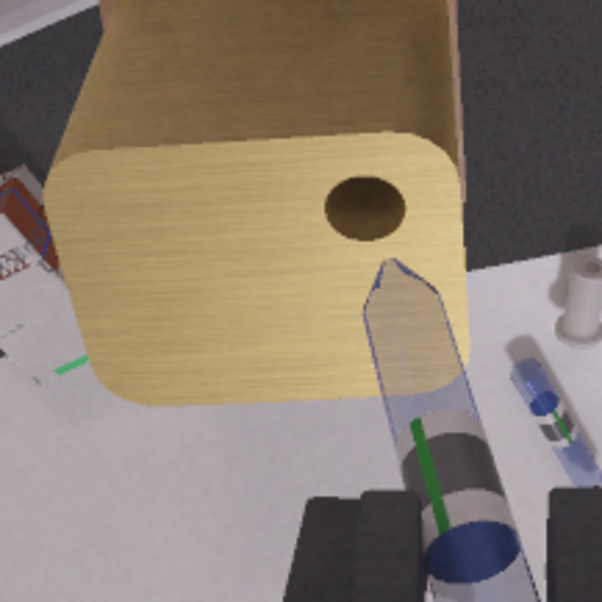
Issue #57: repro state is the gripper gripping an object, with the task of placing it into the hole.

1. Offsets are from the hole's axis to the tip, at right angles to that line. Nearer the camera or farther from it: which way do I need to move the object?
Farther from it.
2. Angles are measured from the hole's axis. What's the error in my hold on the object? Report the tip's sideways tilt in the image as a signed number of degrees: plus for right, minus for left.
-10°
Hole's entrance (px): (365,209)
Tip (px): (390,265)
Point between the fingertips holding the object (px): (485,533)
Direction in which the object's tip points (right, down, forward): [-0.25, -0.53, 0.81]
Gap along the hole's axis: 15 mm
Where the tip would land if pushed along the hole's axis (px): (390,195)
